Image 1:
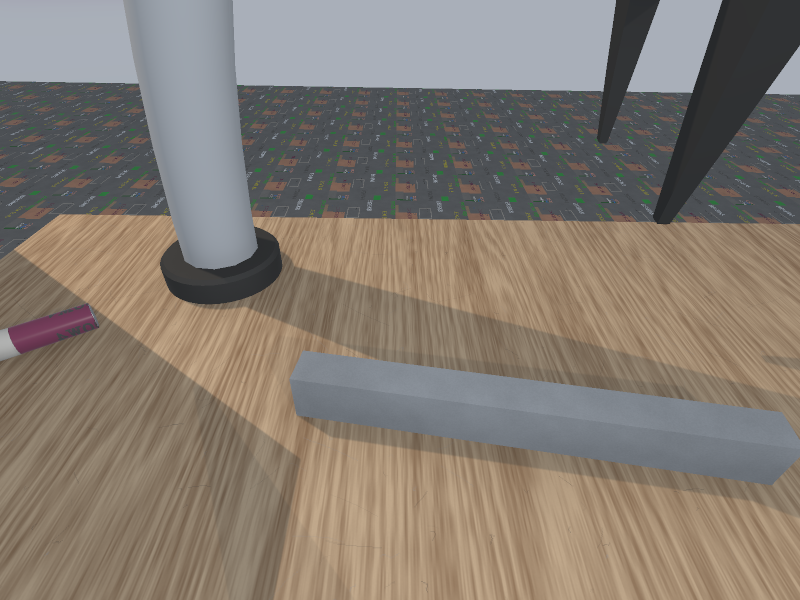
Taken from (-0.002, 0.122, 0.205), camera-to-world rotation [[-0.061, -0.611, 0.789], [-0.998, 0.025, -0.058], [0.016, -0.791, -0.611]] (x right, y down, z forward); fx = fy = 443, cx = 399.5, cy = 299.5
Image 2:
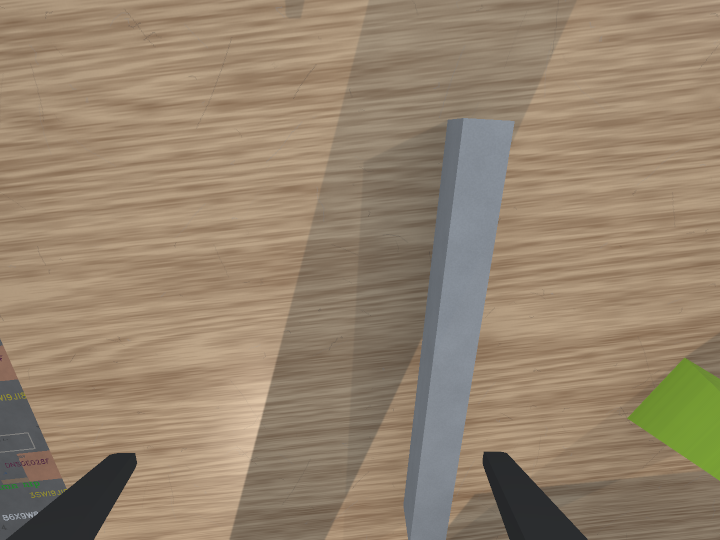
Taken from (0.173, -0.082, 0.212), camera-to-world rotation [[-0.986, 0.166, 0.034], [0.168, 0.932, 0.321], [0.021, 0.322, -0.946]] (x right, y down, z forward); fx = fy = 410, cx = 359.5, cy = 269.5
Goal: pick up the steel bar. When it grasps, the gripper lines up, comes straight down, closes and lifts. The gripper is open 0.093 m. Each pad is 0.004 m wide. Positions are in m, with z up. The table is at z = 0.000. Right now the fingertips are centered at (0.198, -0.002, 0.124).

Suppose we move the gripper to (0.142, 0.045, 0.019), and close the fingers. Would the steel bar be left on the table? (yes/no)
no
